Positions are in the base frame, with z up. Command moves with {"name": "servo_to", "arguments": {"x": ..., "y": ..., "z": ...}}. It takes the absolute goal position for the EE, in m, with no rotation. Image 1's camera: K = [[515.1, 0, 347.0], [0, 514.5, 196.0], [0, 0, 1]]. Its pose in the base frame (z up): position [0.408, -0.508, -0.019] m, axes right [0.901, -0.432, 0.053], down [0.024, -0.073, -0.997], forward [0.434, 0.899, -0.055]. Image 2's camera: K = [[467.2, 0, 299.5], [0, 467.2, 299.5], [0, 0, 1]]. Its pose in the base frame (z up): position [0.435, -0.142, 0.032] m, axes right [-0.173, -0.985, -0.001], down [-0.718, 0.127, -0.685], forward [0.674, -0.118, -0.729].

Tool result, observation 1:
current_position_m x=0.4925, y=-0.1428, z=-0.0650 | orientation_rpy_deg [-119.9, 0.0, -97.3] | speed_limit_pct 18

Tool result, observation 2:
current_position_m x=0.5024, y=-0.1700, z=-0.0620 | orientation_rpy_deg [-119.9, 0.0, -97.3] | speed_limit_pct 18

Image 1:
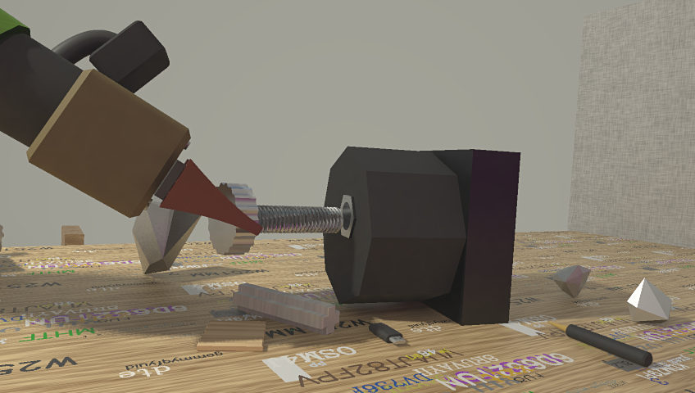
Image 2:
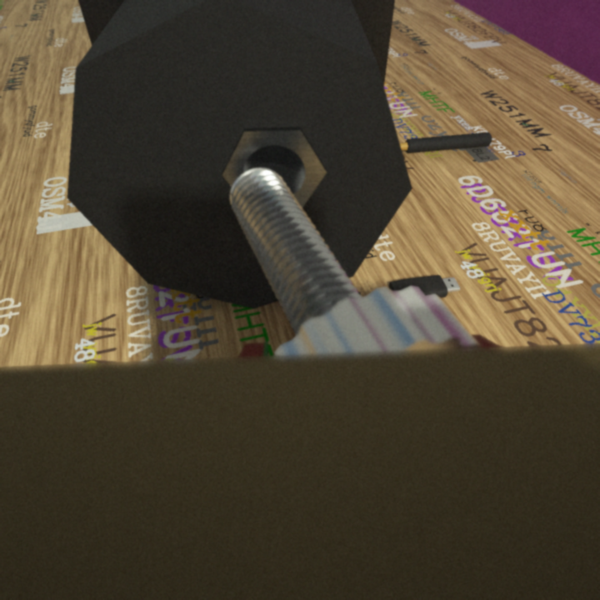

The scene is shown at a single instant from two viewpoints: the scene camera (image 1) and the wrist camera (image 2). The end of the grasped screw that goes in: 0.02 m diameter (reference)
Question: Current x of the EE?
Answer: 0.5024

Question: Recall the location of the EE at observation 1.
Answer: x=0.4925, y=-0.1428, z=-0.0650

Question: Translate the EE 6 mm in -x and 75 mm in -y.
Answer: {"name": "servo_to", "arguments": {"x": 0.4964, "y": -0.2450, "z": -0.0620}}
